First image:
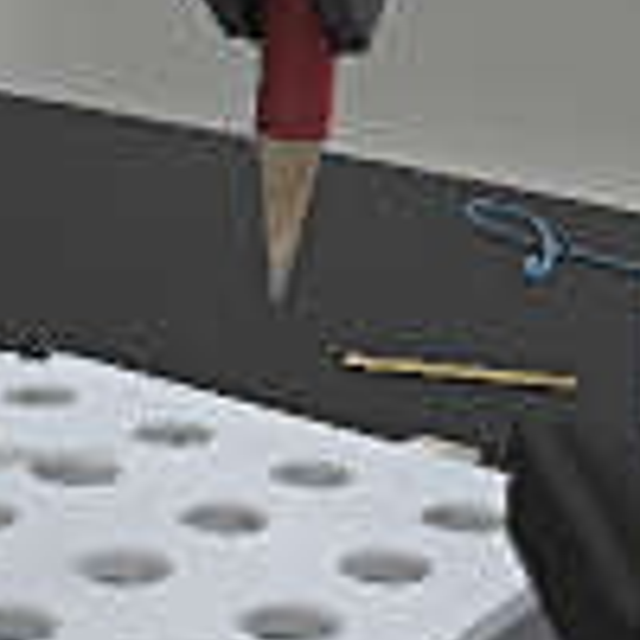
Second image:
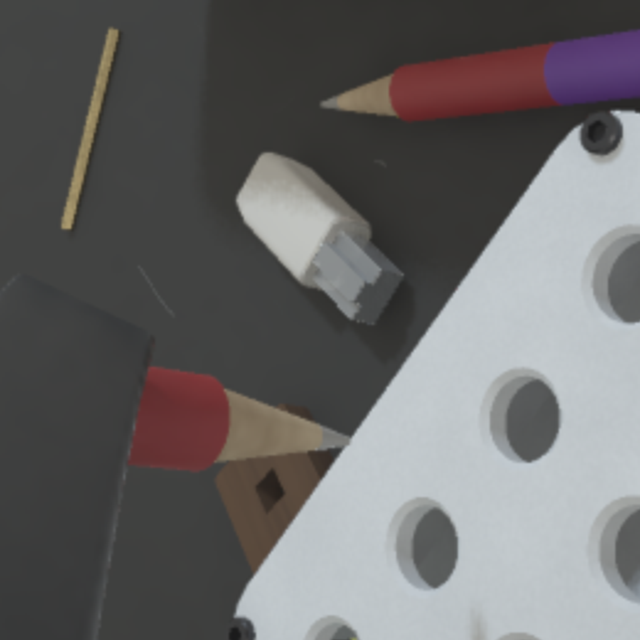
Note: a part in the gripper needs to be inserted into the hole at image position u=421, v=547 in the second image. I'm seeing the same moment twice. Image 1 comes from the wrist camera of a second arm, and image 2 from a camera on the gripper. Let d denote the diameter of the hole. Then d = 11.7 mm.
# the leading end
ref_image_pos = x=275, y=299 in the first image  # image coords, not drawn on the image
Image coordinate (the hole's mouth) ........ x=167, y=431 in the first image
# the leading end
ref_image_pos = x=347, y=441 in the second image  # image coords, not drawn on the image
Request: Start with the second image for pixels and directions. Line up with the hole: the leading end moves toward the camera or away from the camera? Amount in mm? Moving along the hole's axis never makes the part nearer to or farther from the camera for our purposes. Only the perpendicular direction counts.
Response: 6.6 mm away
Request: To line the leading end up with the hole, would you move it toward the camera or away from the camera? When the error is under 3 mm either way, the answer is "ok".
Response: away
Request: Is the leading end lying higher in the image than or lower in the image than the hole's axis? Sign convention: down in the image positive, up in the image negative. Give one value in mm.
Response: -13.0
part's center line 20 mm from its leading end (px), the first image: x=288, y=163
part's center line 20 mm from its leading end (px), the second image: x=227, y=426
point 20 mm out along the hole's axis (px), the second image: x=319, y=542
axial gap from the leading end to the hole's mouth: 22.8 mm
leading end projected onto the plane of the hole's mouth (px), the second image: x=462, y=455
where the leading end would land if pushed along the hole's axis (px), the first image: x=260, y=448
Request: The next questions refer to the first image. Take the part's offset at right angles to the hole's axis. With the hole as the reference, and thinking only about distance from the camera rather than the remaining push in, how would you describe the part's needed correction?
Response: Further from the camera
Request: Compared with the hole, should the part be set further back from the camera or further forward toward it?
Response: Further back
